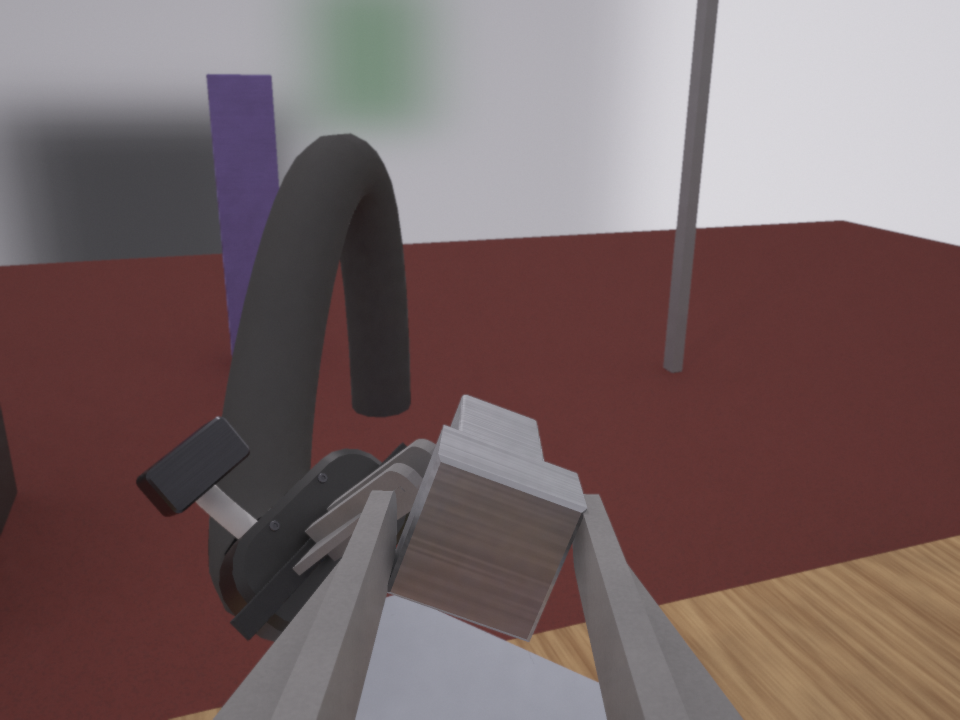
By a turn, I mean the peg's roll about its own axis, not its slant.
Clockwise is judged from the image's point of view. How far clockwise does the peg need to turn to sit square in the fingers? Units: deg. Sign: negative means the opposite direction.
-19.9
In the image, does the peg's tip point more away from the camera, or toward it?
Away
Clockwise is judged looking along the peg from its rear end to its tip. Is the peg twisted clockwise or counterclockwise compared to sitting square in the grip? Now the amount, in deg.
Clockwise, 19.9°
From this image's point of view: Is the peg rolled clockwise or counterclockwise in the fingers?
Clockwise
